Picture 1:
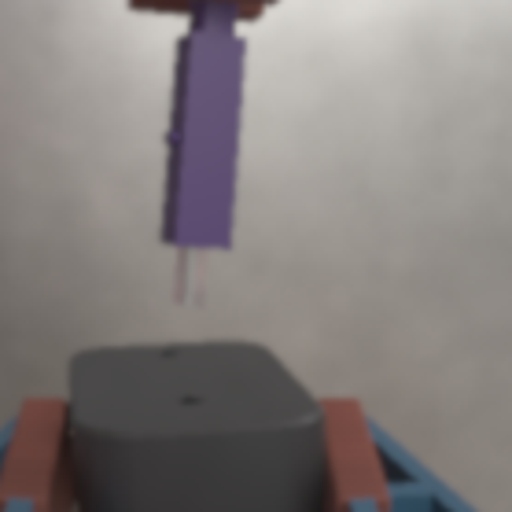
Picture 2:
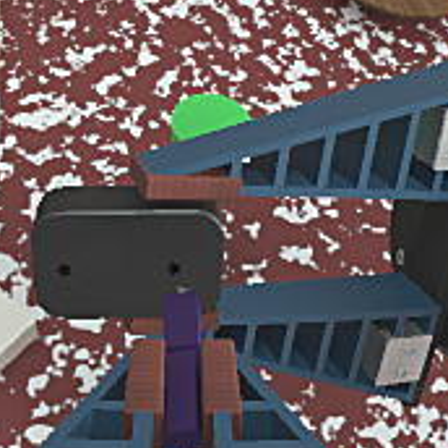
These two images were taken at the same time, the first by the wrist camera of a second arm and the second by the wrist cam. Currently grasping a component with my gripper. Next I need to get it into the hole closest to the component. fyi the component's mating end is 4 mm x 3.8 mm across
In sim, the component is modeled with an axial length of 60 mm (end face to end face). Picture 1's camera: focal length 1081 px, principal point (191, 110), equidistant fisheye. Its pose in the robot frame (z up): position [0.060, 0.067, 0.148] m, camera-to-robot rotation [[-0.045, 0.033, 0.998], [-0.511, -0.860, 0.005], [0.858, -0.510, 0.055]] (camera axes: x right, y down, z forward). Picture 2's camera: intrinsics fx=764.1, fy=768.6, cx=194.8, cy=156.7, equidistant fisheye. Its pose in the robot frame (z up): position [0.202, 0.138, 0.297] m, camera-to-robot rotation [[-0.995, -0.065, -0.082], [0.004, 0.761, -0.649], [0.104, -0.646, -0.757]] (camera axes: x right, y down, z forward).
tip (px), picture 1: (190, 305)
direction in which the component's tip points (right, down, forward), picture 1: [-0.08, 0.99, -0.09]
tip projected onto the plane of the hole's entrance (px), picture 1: (193, 403)
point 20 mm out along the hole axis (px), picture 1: (185, 239)
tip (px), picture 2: (183, 293)

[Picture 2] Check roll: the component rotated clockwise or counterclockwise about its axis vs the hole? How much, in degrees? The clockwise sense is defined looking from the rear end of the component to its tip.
Hard to tell from this view: somewhere between 5° clockwise and 33° counterclockwise. A closer look or another angle would help.
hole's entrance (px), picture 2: (174, 268)
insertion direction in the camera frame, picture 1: [0.03, 1.00, 0.00]

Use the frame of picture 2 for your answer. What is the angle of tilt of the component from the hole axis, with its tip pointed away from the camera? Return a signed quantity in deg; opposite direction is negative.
7

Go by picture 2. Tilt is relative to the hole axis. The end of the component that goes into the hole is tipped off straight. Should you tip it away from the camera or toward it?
toward

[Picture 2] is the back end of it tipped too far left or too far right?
left

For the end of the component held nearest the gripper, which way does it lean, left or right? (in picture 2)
left
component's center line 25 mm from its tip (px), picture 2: (182, 343)
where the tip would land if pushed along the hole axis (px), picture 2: (179, 267)
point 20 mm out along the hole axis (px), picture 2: (179, 311)
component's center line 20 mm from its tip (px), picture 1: (203, 138)
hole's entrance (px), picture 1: (189, 400)
